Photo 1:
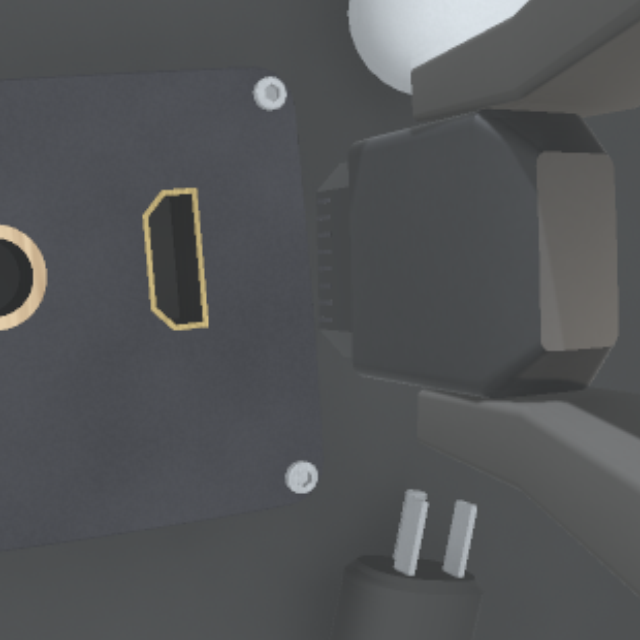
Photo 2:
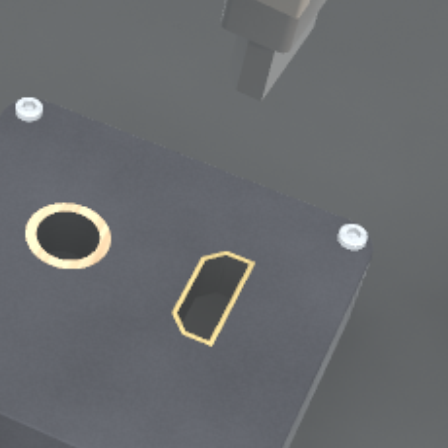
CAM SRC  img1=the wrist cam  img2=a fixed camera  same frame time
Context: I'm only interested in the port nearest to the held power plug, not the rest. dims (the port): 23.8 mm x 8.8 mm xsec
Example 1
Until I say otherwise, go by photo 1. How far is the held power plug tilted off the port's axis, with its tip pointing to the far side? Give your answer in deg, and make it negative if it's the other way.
0

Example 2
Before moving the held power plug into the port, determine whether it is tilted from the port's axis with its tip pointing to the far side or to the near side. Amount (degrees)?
0°

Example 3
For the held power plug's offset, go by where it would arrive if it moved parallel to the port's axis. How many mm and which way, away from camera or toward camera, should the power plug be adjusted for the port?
1 mm away from the camera.

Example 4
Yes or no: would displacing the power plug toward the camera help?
No

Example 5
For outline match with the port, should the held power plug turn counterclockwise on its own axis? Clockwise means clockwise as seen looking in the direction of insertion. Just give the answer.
yes
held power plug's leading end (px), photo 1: (347, 260)
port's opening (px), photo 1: (175, 259)
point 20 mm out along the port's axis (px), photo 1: (213, 259)
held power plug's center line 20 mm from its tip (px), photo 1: (433, 256)
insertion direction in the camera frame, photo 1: [-0.21, 0.02, 0.98]
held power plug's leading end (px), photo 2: (267, 55)
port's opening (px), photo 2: (210, 294)
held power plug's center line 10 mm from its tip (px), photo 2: (277, 16)
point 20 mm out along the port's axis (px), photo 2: (226, 234)
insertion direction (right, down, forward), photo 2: [-0.03, 0.61, 0.79]
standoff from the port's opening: 71 mm
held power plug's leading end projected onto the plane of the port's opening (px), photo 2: (203, 291)
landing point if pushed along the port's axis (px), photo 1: (167, 260)

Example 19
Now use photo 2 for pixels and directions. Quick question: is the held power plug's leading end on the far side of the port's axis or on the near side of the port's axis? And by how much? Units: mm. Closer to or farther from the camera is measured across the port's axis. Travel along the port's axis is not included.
0 mm

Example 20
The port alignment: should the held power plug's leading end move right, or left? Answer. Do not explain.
right
